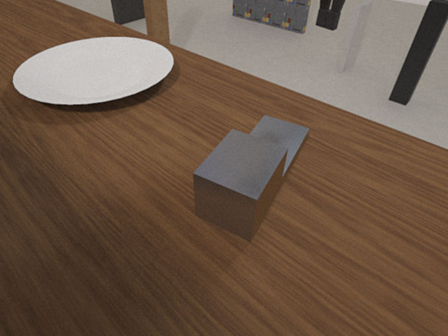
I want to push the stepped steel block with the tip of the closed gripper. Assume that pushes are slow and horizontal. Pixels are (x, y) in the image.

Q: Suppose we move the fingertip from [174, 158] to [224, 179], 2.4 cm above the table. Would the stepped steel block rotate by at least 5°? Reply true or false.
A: true
